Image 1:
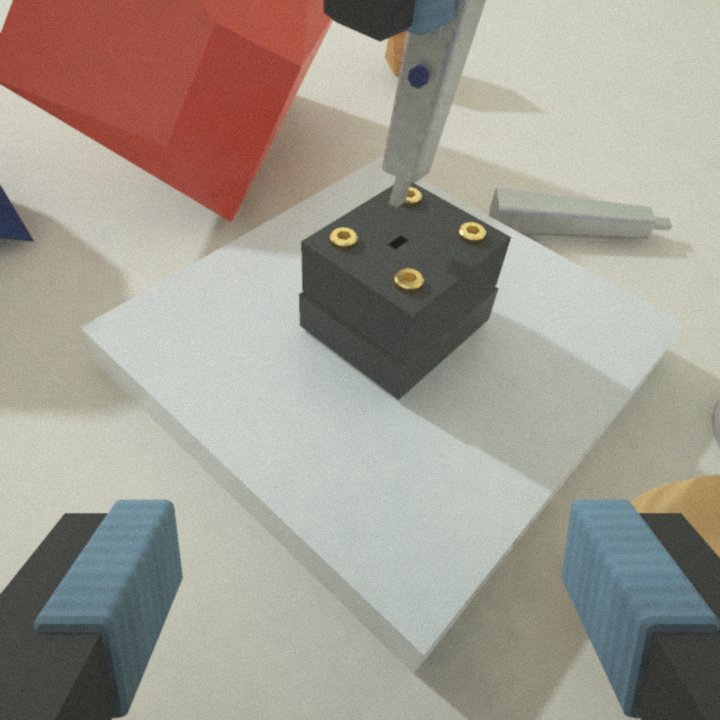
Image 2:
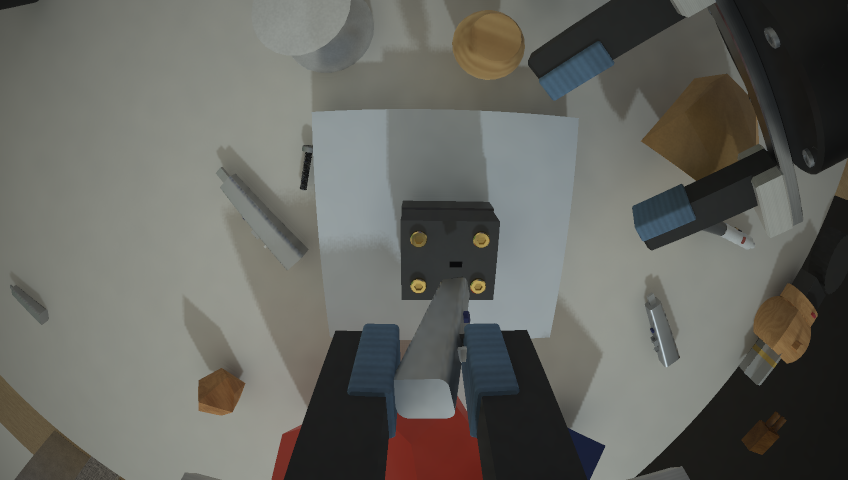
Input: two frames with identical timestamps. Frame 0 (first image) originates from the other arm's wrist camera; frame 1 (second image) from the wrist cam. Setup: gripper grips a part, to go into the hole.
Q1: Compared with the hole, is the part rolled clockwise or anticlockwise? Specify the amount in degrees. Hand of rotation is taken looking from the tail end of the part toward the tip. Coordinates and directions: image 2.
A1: anticlockwise, 13°
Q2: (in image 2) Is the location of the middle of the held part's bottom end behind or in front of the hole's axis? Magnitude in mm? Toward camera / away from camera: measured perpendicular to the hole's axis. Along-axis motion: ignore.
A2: behind, 1.3 mm
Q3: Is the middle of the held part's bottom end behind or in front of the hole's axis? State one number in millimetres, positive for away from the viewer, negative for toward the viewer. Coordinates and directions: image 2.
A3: 1.3
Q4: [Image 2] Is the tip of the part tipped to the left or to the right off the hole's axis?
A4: right
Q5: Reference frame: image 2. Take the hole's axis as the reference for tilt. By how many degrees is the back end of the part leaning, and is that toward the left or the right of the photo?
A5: 11°, toward the left.
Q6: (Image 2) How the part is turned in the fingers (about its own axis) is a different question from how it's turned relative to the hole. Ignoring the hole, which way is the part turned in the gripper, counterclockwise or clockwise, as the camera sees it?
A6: It's turned counterclockwise in the gripper.
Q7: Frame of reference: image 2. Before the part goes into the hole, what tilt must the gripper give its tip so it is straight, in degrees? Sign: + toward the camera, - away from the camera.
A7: +3°
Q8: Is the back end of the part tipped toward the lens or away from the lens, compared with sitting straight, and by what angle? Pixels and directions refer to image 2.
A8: Toward the lens, 3°
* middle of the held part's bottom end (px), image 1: x=397, y=202
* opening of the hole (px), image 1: x=398, y=242
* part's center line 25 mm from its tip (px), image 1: x=436, y=51
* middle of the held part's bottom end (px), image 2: x=457, y=279
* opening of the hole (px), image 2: x=455, y=264
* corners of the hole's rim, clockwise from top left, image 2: x=449, y=261, x=462, y=261, x=462, y=267, x=449, y=267
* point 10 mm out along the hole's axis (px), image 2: x=458, y=278
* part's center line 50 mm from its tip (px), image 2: x=422, y=399
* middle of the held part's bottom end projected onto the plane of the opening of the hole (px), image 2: x=455, y=268
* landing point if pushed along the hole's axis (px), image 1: x=393, y=238
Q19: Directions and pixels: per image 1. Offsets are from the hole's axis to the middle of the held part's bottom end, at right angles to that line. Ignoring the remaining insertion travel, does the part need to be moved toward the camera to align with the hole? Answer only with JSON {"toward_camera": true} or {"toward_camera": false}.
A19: {"toward_camera": true}
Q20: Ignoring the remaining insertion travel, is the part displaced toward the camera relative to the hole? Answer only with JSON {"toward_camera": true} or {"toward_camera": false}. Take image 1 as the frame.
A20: {"toward_camera": false}
